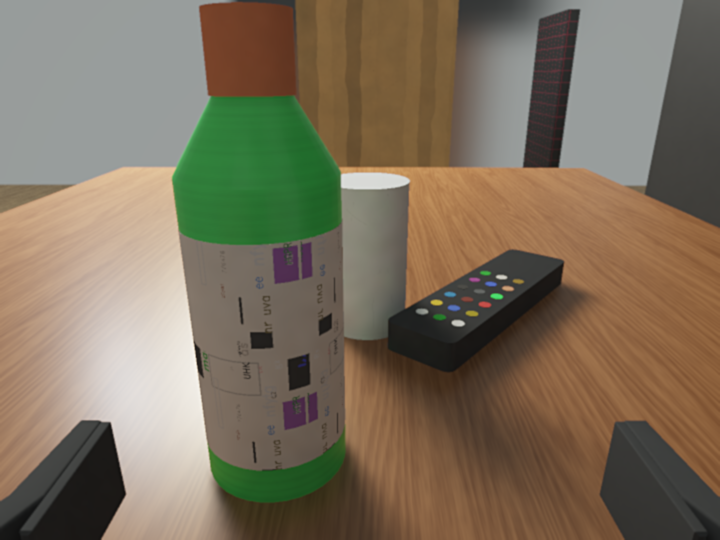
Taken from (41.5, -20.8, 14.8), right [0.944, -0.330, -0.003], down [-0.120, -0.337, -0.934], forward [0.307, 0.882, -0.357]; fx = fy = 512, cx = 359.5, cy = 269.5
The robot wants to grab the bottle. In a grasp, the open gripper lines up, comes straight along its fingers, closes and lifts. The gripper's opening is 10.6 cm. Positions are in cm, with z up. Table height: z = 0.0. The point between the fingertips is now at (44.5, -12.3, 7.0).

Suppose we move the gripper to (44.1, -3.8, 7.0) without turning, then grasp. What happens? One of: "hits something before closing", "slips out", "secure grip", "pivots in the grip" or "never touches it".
secure grip

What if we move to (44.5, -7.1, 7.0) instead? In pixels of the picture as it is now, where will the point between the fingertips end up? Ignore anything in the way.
(305, 345)
